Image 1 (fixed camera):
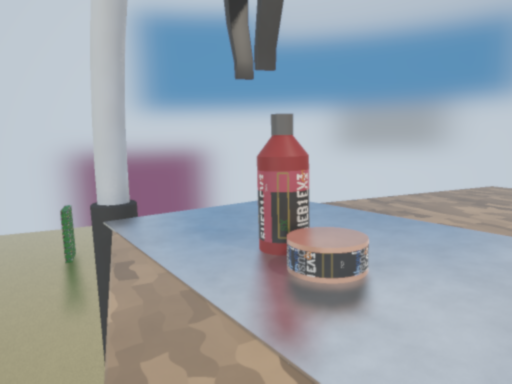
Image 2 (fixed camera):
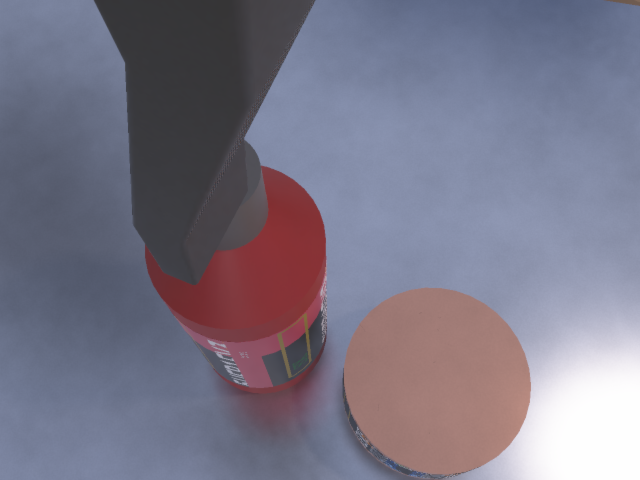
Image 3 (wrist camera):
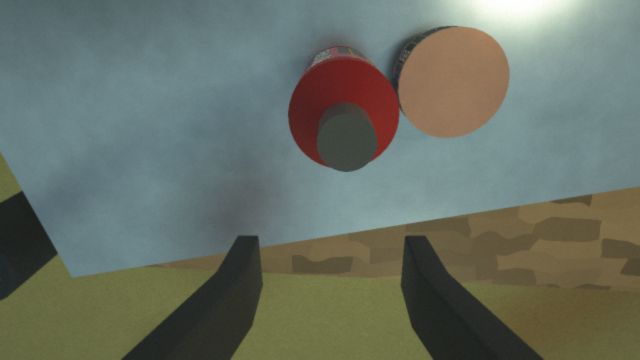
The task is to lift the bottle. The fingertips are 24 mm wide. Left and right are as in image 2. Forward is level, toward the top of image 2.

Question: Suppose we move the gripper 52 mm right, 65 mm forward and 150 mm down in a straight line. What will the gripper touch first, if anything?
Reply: The bottle
